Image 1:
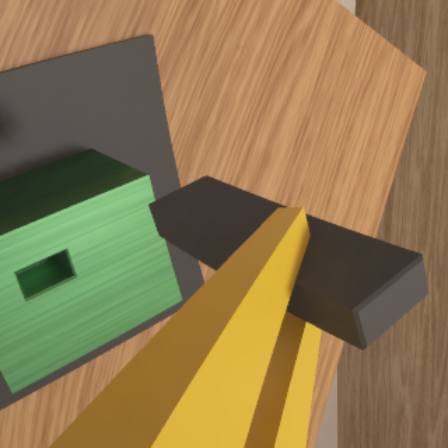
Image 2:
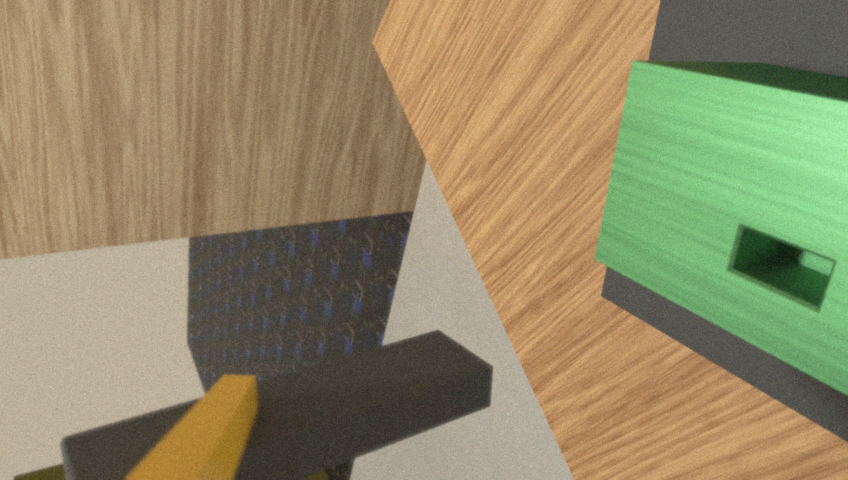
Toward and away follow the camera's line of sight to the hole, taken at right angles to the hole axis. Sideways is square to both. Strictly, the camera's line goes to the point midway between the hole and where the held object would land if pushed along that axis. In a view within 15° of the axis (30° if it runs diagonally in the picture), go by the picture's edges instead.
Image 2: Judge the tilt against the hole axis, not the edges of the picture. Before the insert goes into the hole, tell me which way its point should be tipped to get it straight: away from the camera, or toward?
Toward
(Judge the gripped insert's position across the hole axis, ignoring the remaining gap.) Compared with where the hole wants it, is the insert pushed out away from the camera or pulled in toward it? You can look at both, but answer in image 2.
Pushed out
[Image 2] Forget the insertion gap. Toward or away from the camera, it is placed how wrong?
Too far away from the camera
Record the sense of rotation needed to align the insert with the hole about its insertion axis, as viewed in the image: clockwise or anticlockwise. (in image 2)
clockwise
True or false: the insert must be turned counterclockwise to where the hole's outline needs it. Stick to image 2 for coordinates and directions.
False
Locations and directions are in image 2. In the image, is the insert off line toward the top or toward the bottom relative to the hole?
Toward the bottom
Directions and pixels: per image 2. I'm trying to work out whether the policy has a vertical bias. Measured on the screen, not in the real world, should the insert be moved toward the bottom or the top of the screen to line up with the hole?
Top
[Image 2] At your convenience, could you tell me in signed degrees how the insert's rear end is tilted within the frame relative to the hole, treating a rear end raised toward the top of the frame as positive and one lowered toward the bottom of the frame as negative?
-3°
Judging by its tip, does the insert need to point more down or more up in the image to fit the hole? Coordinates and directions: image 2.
down
